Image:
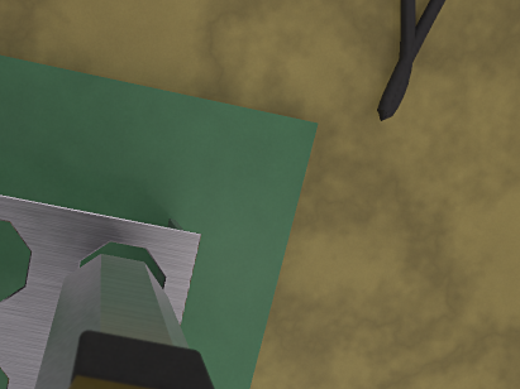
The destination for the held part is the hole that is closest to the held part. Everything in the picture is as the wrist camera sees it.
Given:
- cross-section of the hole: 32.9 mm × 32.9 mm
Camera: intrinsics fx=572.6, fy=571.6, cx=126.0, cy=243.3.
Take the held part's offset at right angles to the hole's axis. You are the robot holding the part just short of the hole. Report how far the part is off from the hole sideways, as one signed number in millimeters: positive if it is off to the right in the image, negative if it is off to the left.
-3.3 mm
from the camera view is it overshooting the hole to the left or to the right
to the left
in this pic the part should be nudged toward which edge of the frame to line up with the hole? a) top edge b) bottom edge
b
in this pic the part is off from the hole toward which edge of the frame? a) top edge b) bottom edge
a
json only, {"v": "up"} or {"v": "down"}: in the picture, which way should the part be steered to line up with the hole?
{"v": "down"}
